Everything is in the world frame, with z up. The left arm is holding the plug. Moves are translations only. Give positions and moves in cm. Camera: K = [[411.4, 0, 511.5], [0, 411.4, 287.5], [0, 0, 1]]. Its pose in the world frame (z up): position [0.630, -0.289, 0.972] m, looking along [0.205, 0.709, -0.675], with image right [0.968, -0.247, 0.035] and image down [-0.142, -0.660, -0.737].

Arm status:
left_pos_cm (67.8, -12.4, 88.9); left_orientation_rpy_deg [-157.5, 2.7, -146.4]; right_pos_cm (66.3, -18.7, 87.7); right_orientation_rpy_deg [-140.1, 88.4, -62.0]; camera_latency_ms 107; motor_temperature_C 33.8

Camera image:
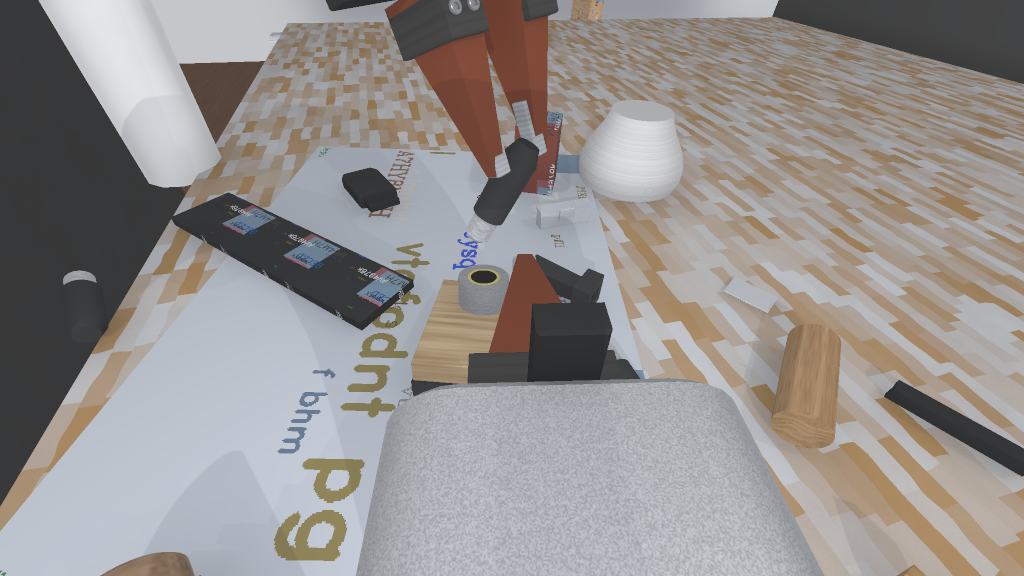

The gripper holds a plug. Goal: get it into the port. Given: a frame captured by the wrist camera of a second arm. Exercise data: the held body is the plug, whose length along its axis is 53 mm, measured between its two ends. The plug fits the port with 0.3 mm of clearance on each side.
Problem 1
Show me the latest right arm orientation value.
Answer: [-140.1, 88.4, -62.0]

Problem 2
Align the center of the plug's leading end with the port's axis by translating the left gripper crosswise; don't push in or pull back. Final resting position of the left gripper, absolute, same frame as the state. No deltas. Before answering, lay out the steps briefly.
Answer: Now at (67.8, -12.4, 88.9)
Move by (0.3, -0.8, 0.1)
x: 67.8 + 0.3 = 68.1
y: -12.4 - 0.8 = -13.2
z: 88.9 + 0.1 = 89.0
Answer: (68.1, -13.2, 89.0)

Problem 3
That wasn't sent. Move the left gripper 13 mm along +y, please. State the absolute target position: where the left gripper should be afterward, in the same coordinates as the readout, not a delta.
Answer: (67.8, -11.1, 88.9)
